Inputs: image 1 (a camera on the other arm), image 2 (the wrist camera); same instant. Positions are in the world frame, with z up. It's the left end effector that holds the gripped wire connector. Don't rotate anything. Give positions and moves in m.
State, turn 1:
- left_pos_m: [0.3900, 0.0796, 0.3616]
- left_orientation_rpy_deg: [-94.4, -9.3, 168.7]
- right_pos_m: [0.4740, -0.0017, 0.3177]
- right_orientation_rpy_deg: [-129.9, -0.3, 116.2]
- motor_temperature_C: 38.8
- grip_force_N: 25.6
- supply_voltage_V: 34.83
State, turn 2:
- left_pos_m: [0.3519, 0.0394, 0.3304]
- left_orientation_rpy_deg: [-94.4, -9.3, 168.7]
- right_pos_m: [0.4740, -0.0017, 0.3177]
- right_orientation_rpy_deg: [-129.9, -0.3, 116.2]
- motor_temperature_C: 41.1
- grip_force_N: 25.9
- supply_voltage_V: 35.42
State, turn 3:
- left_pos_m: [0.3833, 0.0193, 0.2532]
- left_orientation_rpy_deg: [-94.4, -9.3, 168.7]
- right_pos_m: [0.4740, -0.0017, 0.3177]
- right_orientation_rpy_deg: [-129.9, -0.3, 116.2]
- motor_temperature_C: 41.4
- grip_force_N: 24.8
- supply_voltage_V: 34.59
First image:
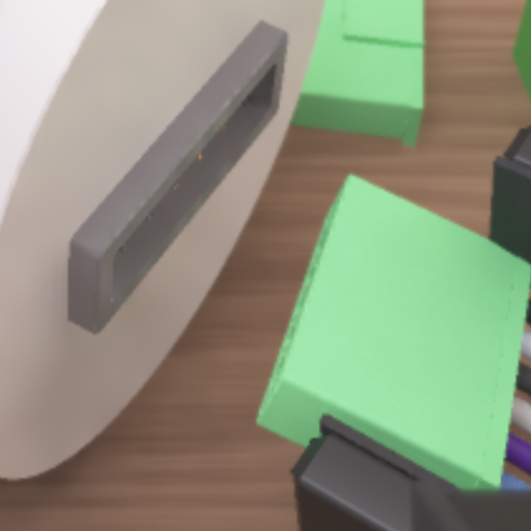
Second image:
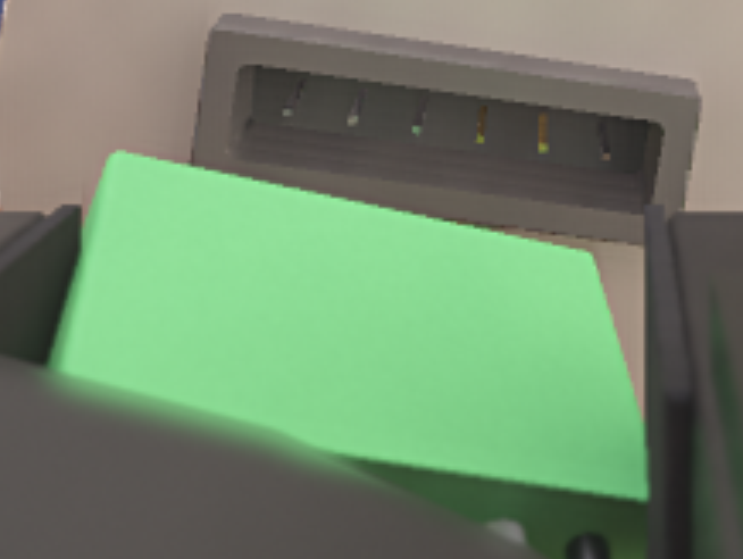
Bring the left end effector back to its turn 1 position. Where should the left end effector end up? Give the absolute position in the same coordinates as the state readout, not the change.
[0.3900, 0.0796, 0.3616]
